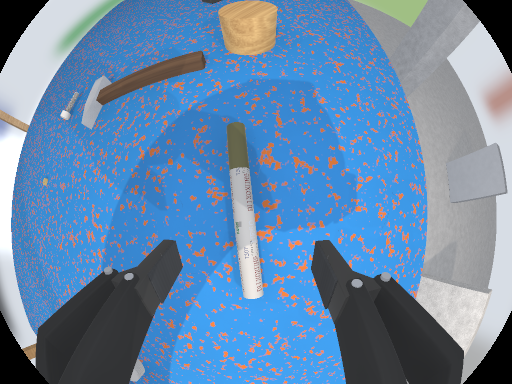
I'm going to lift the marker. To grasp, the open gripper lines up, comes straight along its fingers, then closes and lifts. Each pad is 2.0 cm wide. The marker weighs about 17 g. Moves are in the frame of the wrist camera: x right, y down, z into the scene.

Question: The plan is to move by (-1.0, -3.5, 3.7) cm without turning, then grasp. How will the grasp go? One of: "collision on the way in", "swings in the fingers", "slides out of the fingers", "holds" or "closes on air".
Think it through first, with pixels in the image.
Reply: Open fingertips: (185, 196) and (286, 194)
Their height above the table: 1.1 cm
Way in: clear.
The fingers overlap it by 1.0 cm from their tips.
Width at the pads: 1.6 cm
Once gripped, the pads press on it about 10° from head-on.
Weight: about 17 g
Center of mass: (243, 207)
The pads can hold that.
Answer: holds

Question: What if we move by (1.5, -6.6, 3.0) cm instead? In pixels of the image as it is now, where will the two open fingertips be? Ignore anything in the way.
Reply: (213, 154) and (319, 153)

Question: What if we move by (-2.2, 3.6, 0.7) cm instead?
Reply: (163, 292) and (272, 302)
